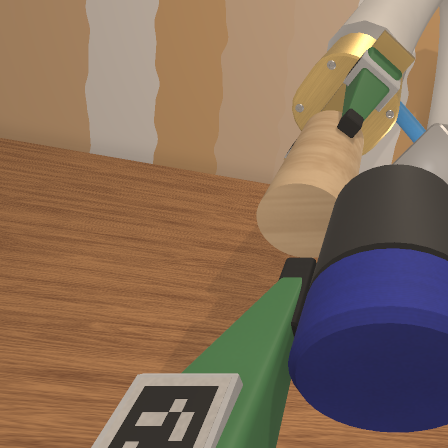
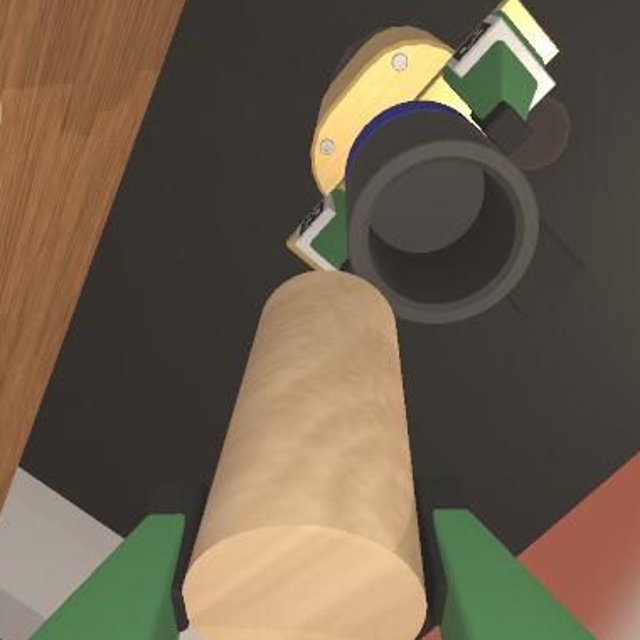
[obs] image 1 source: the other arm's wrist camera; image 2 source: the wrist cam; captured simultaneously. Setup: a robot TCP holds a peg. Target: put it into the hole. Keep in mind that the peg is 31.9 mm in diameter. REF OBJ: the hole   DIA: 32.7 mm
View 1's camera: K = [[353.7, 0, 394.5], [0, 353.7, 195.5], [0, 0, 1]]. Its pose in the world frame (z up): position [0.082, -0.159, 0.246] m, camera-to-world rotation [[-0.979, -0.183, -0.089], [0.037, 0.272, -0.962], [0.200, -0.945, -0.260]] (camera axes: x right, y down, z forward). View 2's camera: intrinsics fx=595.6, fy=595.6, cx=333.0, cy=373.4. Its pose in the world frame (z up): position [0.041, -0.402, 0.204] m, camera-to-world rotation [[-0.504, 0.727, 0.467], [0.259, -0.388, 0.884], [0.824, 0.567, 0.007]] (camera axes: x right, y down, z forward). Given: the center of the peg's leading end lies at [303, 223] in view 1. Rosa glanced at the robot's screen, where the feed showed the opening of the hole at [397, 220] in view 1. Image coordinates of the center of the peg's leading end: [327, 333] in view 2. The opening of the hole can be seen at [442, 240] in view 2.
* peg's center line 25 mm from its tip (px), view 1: [316, 186]
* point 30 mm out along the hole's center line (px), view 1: [398, 176]
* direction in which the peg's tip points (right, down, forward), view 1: [0.01, 0.53, -0.85]
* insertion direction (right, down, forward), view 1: [-0.02, 0.54, -0.84]
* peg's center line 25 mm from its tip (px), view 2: [322, 395]
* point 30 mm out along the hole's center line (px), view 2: [467, 298]
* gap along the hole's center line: 4.2 mm
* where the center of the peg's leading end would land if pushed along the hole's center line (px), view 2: [327, 324]
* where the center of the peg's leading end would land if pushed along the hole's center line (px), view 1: [300, 230]

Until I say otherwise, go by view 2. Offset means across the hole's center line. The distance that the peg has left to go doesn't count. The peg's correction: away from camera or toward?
Toward the camera.

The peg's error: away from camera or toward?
Away from the camera.

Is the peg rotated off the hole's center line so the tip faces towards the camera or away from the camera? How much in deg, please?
1 degree towards

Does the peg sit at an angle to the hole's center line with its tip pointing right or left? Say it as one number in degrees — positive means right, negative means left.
2

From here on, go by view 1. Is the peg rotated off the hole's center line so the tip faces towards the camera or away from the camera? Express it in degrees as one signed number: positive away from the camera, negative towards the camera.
-1
